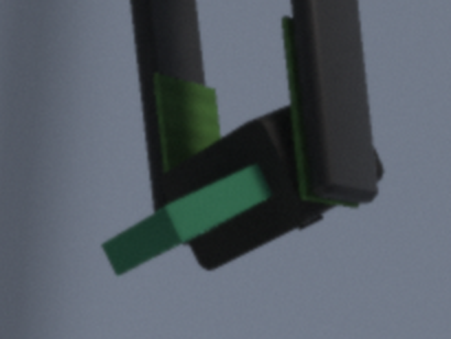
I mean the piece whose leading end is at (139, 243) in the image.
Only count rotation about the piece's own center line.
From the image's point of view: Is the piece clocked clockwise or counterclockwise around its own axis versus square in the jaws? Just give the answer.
Counterclockwise
